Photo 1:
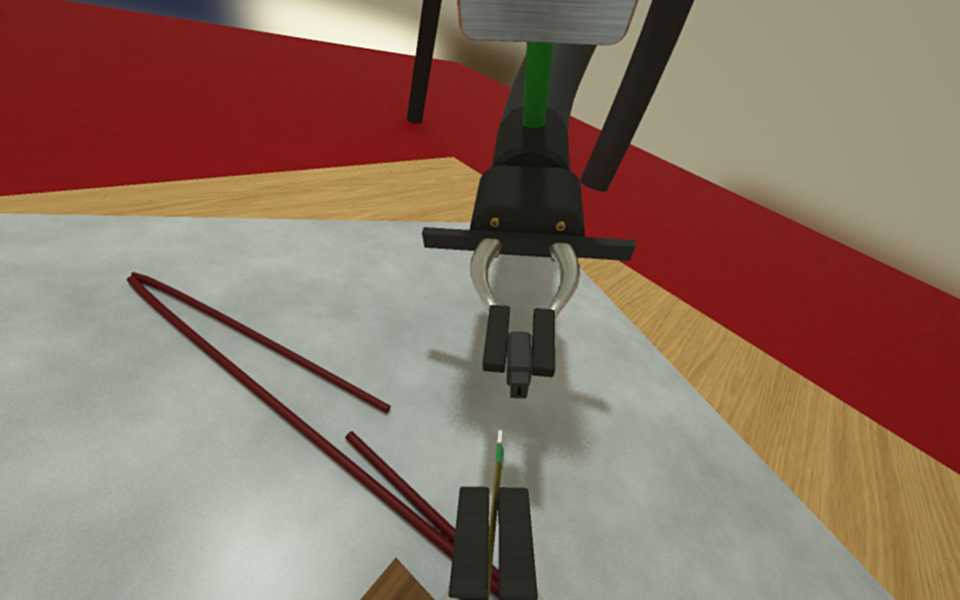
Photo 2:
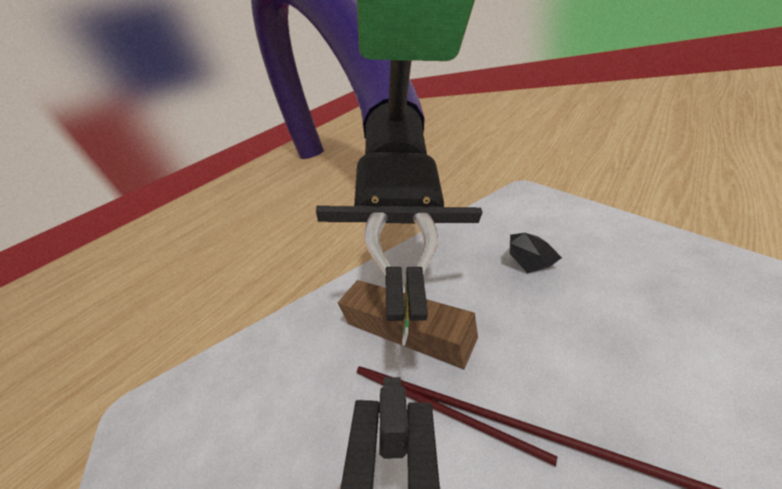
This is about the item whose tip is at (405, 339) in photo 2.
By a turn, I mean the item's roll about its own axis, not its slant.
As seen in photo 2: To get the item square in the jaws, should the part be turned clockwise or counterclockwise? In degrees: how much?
counterclockwise, 10°
